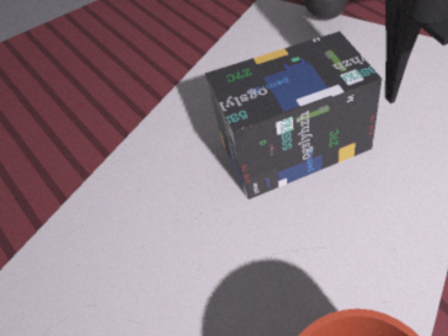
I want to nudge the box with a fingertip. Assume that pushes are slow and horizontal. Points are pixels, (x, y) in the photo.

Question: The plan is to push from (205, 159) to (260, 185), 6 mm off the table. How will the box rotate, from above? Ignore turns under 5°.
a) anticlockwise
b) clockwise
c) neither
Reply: a
